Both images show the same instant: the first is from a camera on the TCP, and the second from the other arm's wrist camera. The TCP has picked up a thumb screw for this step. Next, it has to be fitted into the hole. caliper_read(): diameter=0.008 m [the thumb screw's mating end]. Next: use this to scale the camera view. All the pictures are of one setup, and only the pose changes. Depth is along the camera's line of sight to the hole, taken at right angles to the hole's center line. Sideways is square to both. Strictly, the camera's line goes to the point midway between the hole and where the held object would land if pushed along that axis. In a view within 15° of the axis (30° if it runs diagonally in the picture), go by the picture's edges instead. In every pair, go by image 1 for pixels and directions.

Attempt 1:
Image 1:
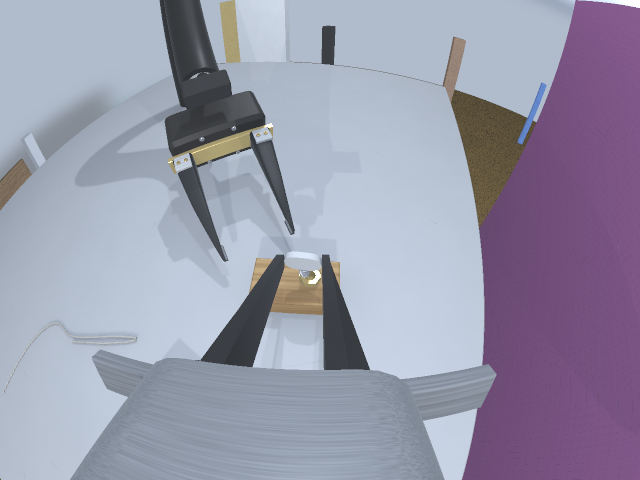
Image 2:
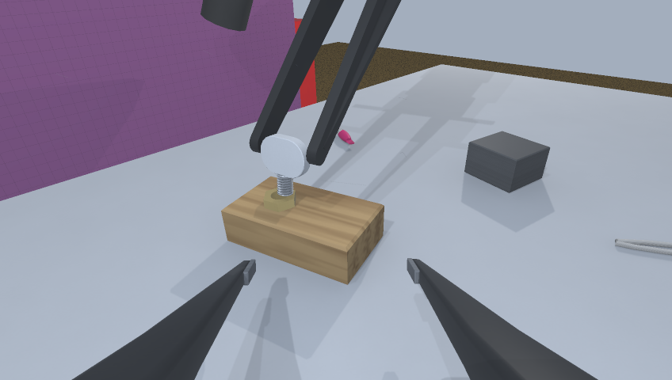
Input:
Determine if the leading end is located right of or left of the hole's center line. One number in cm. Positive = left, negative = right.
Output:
0.41
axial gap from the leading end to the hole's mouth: 0.25 cm

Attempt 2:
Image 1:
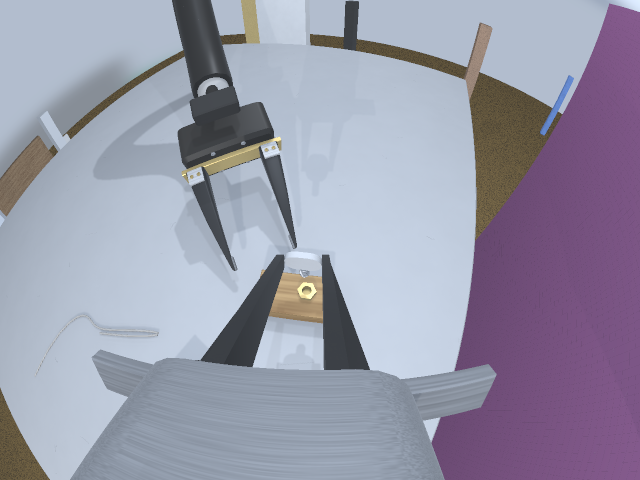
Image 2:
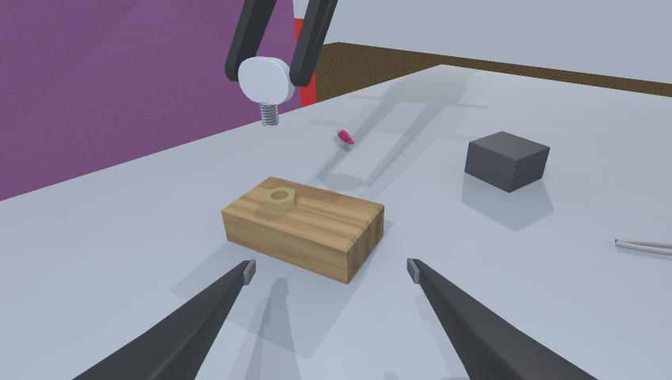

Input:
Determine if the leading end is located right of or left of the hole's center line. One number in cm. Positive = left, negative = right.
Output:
0.00
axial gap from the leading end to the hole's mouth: 3.69 cm

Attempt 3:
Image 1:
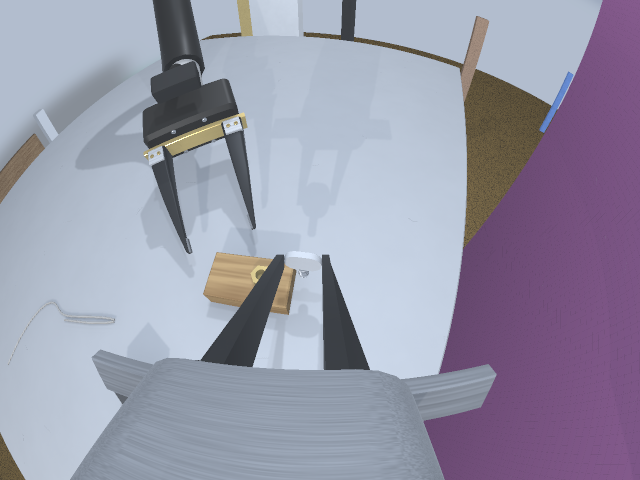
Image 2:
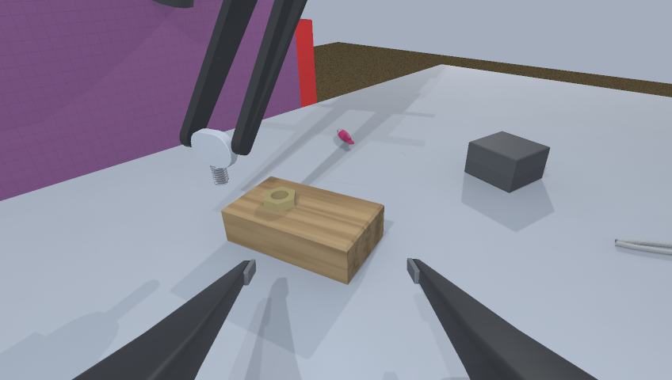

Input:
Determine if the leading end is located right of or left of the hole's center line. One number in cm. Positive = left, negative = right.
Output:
-3.22
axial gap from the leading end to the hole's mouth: 0.17 cm

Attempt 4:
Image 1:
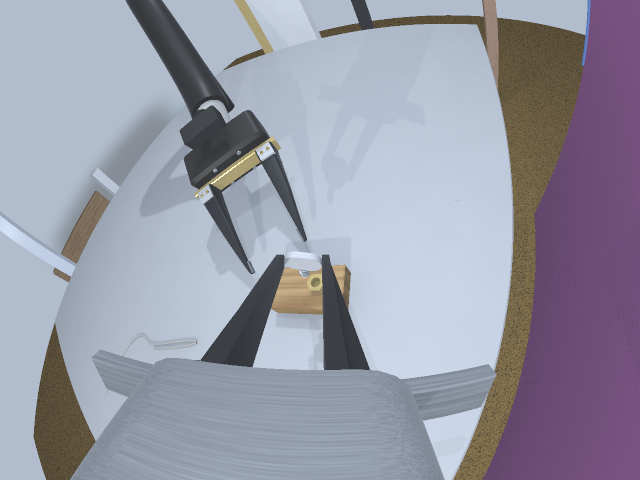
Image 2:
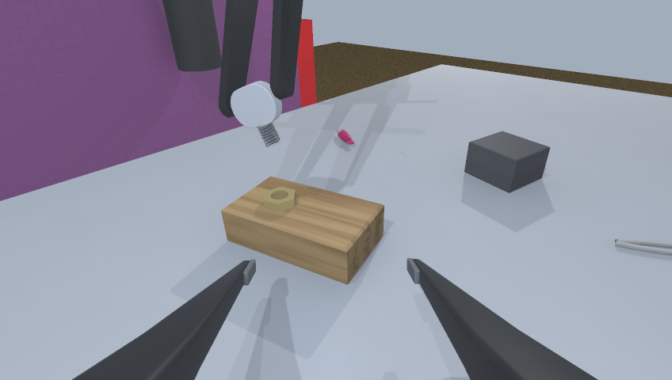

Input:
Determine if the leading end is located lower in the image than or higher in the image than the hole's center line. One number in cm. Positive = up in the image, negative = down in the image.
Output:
-0.06
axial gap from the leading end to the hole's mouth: 2.63 cm
